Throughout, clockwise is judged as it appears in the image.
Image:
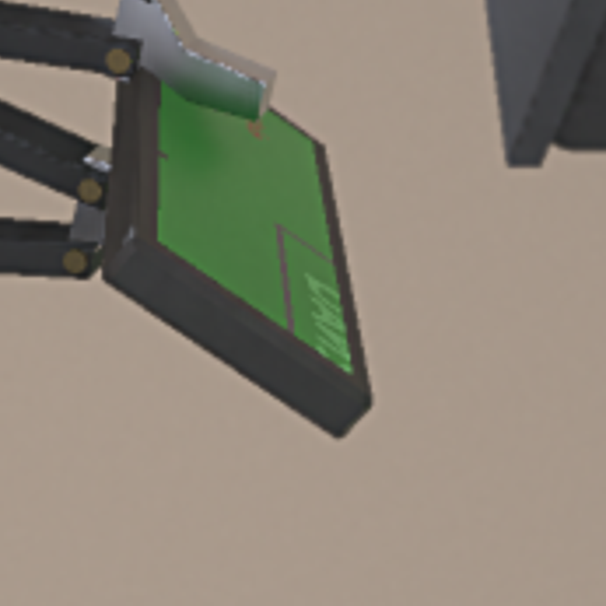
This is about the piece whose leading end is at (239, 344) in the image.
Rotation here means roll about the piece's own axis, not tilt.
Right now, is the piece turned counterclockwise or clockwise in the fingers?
Clockwise
